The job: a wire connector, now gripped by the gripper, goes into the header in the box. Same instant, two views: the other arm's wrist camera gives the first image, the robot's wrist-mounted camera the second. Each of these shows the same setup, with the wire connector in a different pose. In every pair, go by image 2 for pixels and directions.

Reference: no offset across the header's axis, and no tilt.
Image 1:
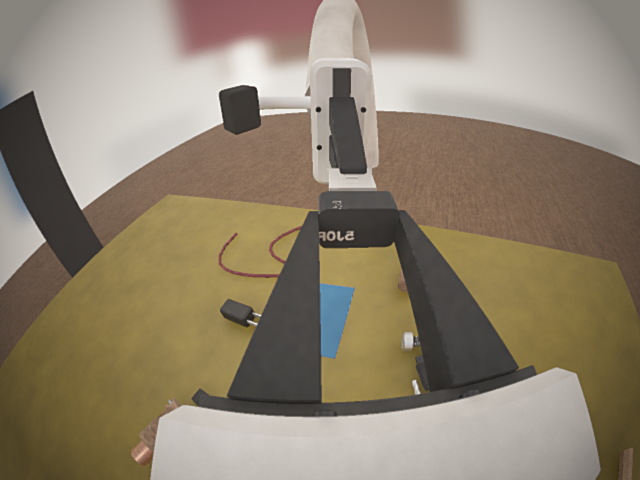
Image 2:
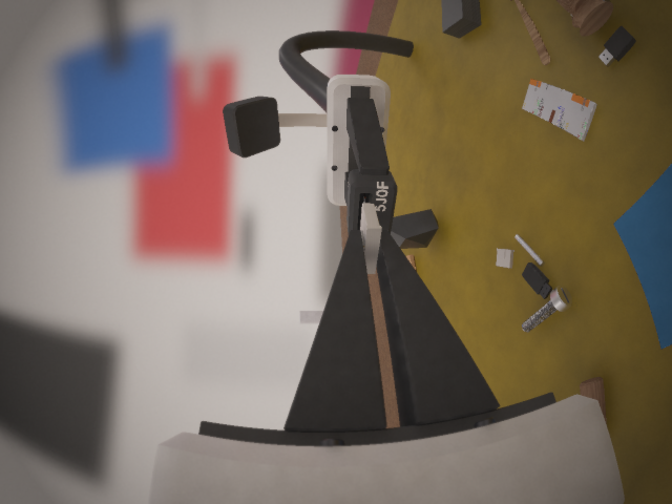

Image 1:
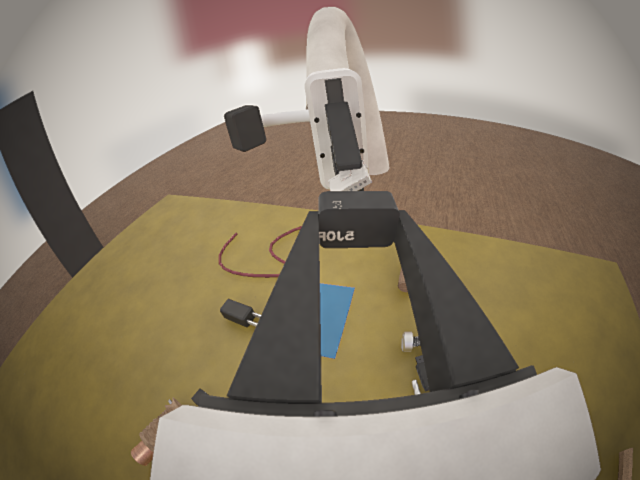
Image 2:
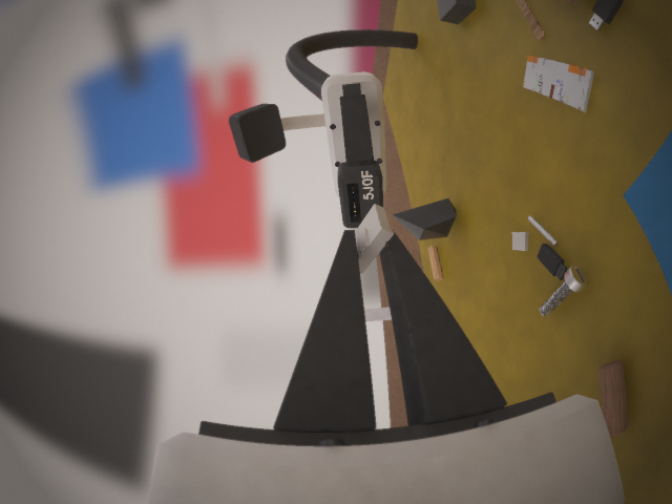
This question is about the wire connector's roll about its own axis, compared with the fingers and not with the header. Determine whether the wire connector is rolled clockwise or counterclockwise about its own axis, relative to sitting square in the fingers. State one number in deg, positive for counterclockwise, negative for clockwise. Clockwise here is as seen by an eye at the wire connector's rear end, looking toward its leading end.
-26.3

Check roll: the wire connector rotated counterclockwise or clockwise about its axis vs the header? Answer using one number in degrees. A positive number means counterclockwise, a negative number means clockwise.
-33.6

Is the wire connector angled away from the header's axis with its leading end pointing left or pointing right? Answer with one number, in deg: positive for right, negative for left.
-3.0
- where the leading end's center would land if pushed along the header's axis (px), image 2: (364, 203)
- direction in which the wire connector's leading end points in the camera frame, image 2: [-0.02, -0.66, 0.75]

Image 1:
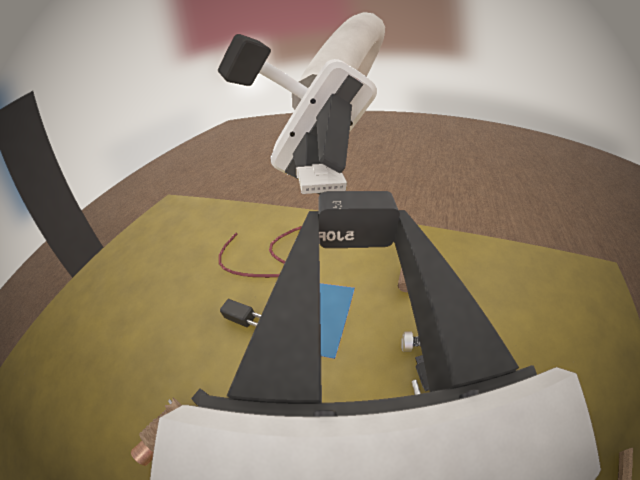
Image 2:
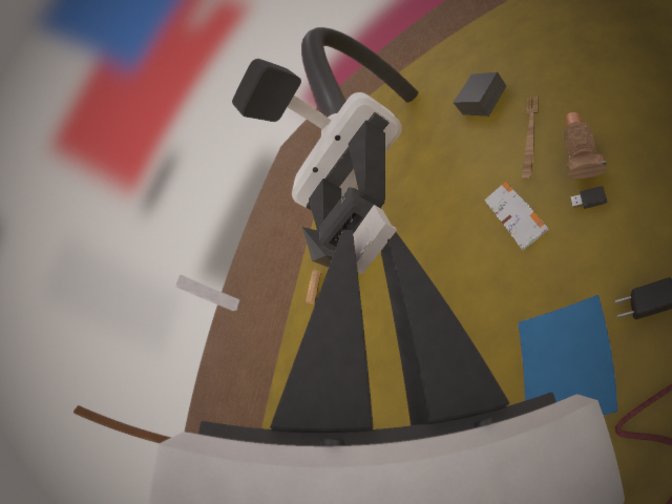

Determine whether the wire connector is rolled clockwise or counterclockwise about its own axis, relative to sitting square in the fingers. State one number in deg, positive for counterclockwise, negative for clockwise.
-30.7

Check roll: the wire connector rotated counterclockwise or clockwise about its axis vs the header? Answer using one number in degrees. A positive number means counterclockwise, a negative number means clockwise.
1.8

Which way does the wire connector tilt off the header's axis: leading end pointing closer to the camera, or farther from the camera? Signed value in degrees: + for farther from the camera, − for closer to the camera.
6.8

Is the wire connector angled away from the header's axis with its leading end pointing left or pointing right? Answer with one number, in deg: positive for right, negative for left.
-5.7
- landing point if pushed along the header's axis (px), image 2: (361, 211)
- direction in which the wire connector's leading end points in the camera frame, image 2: [-0.10, -0.55, 0.83]

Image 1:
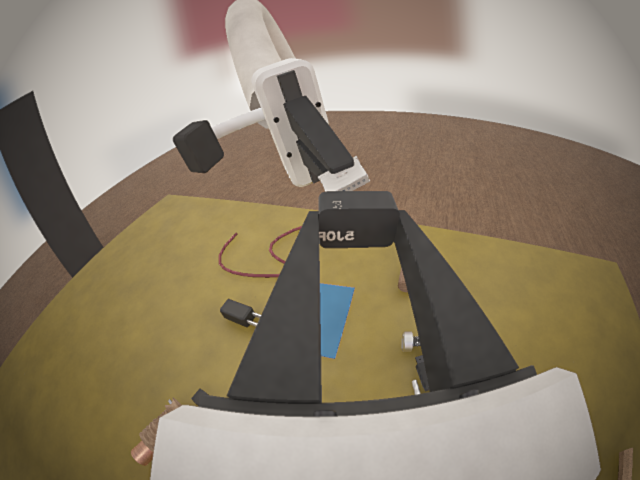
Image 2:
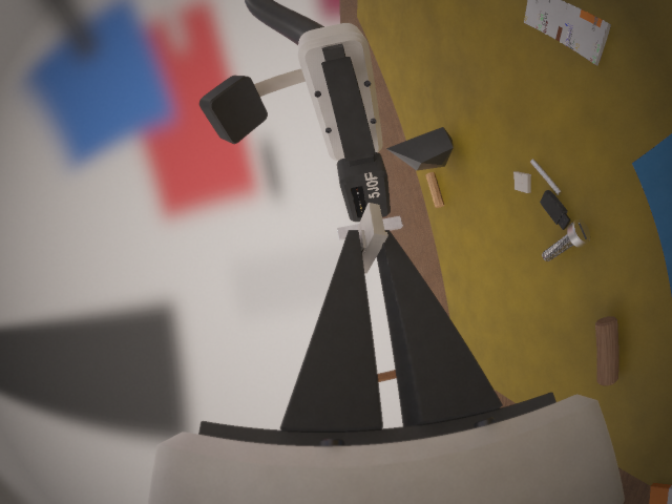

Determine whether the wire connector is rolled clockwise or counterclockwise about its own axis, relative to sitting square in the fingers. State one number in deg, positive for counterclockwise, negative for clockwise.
-13.4

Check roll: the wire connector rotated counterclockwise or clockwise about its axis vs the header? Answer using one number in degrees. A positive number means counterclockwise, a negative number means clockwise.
-26.9

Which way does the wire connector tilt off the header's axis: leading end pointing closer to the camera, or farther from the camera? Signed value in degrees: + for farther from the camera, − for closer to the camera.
10.5

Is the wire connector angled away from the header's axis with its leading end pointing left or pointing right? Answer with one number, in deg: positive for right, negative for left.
1.7
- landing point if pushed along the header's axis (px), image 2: (361, 200)
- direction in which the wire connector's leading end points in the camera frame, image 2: [-0.03, -0.76, 0.65]

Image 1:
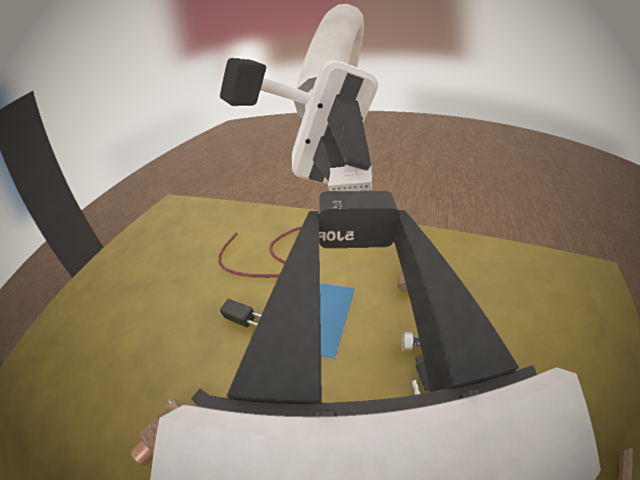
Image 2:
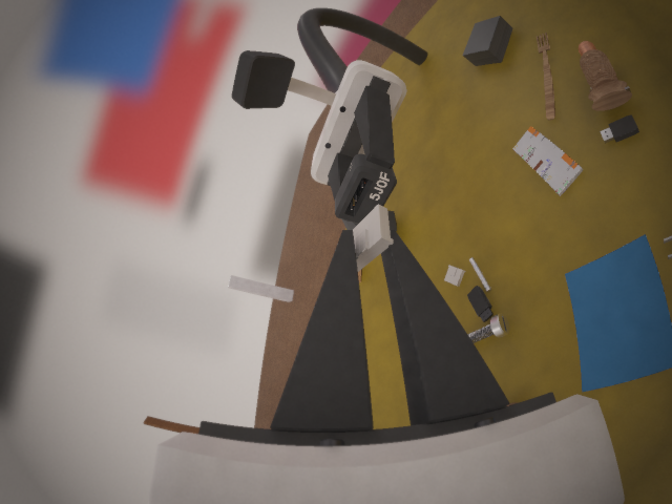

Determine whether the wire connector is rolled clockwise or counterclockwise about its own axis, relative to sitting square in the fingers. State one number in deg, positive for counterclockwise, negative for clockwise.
-29.2

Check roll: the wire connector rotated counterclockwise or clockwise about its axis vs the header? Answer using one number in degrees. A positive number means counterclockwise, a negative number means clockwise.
-10.2

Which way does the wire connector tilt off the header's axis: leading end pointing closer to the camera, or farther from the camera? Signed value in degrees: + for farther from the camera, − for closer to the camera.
-7.4

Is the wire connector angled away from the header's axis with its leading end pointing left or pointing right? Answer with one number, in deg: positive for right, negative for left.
3.9
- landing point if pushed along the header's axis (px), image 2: (364, 199)
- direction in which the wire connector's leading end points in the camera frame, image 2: [0.05, -0.80, 0.60]

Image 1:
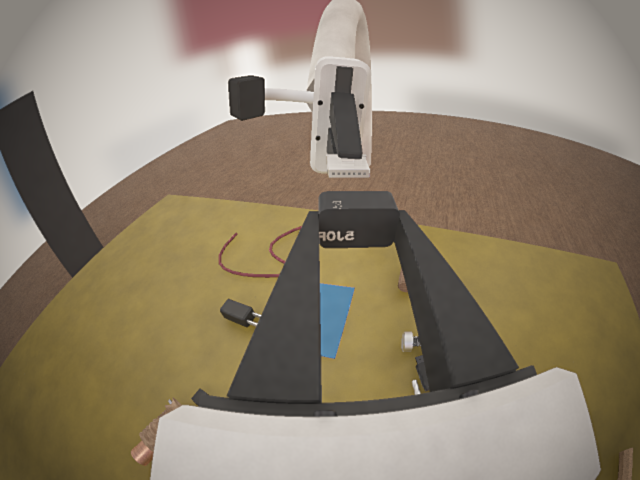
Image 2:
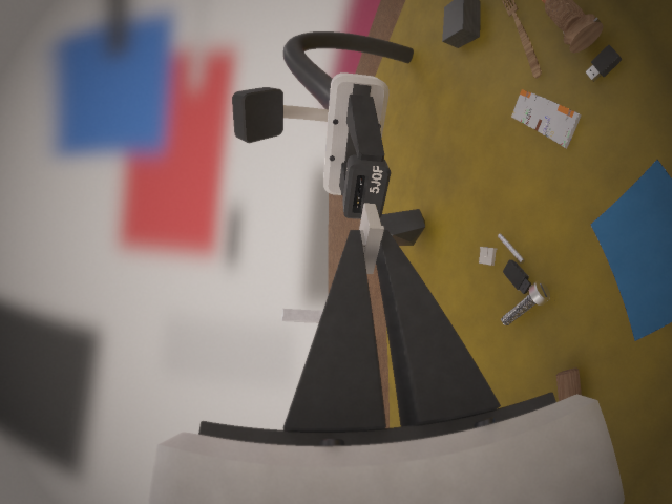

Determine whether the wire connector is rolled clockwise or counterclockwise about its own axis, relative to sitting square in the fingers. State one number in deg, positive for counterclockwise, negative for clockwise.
-4.5

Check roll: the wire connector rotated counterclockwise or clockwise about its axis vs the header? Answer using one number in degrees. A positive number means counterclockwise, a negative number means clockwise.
0.0

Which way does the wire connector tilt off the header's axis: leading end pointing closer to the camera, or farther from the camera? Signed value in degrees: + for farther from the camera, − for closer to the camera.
-0.2

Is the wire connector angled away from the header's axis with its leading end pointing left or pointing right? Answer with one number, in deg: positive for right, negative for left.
-0.5
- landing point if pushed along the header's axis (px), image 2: (360, 195)
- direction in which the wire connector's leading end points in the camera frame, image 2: [-0.03, -0.66, 0.75]
